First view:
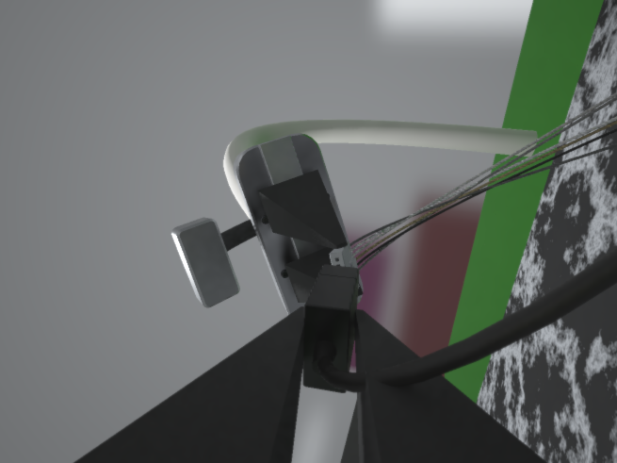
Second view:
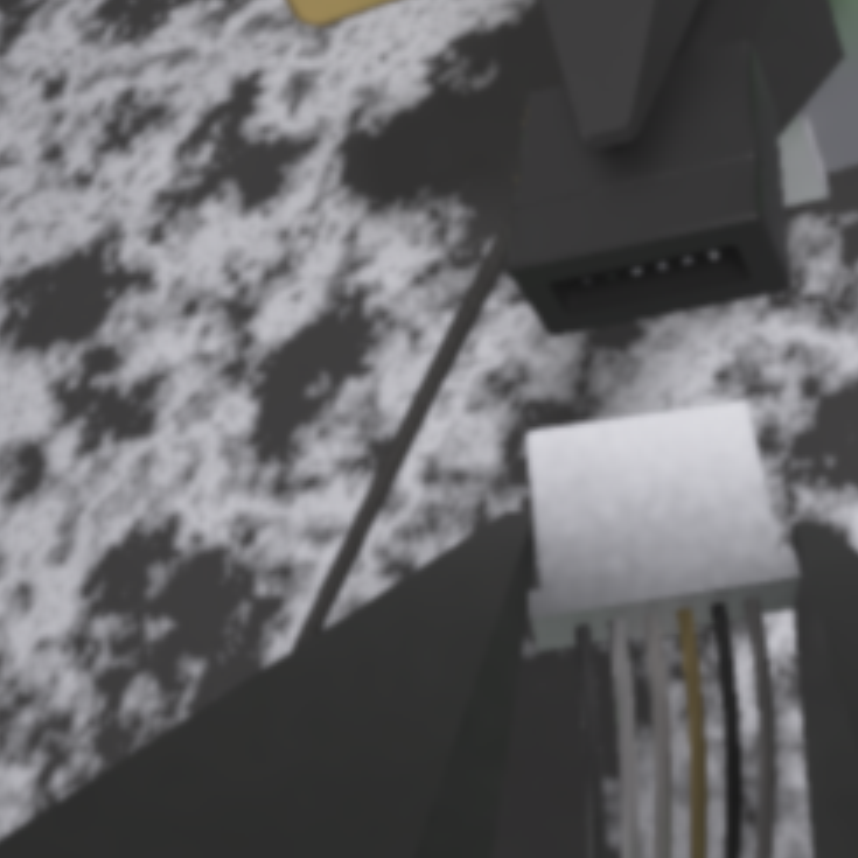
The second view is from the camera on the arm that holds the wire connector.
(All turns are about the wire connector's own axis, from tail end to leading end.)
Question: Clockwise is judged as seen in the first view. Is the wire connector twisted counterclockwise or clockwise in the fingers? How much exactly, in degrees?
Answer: 3° clockwise
